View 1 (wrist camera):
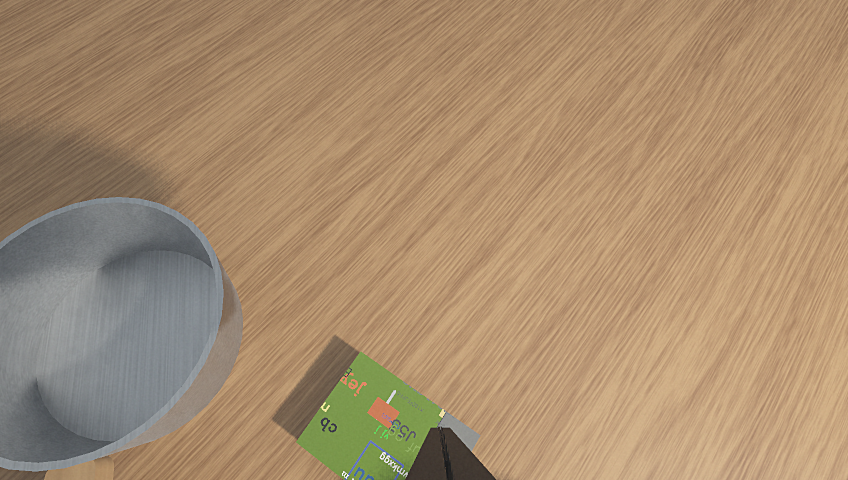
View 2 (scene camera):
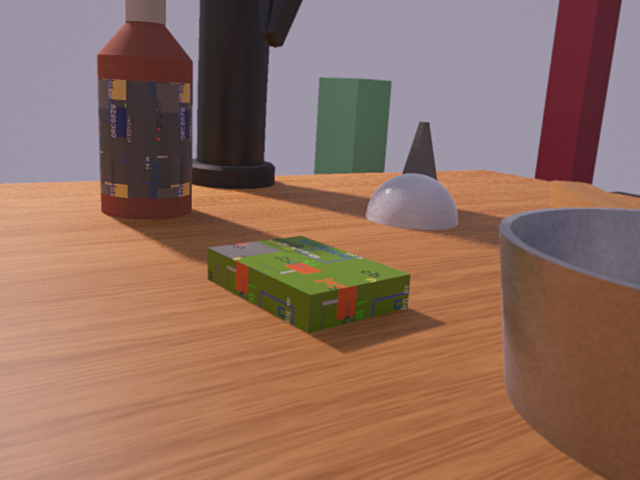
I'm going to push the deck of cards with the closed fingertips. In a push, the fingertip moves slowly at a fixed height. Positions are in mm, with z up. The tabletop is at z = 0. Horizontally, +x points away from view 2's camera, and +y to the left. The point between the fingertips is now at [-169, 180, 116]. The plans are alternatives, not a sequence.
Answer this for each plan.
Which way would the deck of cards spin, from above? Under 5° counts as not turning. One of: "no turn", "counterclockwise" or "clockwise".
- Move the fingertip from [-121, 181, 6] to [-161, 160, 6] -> clockwise
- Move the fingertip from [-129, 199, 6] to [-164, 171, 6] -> no turn
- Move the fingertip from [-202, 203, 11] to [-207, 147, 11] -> counterclockwise
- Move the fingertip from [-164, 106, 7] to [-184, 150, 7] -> clockwise
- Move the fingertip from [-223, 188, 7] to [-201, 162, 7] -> counterclockwise
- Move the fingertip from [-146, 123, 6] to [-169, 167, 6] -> counterclockwise
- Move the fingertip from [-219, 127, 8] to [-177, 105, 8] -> counterclockwise
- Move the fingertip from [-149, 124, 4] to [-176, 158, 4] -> no turn
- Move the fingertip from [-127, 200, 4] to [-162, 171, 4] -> no turn
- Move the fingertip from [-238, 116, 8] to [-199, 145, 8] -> no turn
